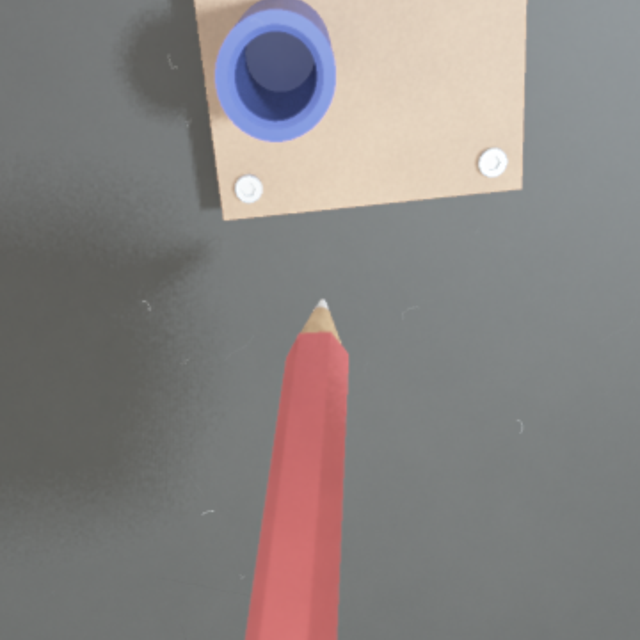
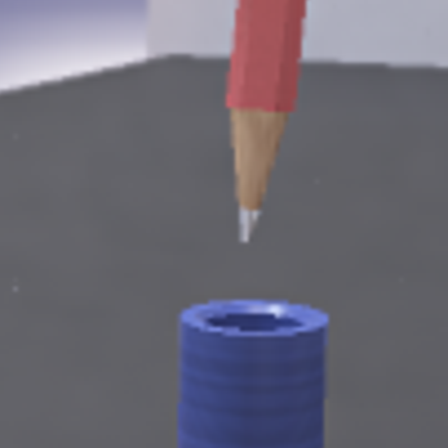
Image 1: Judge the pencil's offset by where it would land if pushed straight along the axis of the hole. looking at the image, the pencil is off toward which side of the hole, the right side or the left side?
the right side
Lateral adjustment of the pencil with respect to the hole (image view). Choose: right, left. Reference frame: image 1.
Left
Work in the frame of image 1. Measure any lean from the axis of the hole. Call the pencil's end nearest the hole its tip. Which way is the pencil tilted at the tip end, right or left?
Right
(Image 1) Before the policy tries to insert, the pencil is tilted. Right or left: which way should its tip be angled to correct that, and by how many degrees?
Left, 3 degrees
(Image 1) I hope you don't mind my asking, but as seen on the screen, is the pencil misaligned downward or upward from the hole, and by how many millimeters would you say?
Downward, 32.1 mm
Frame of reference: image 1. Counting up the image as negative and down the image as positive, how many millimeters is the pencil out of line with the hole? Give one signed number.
+32.1 mm
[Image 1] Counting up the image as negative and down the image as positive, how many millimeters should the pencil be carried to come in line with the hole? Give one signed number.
-32.1 mm
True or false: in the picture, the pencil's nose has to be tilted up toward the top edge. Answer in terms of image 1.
False
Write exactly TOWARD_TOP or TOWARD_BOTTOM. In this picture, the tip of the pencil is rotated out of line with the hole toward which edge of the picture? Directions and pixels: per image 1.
TOWARD_TOP
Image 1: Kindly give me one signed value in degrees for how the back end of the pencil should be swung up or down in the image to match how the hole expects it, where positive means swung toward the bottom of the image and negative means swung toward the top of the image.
-7°
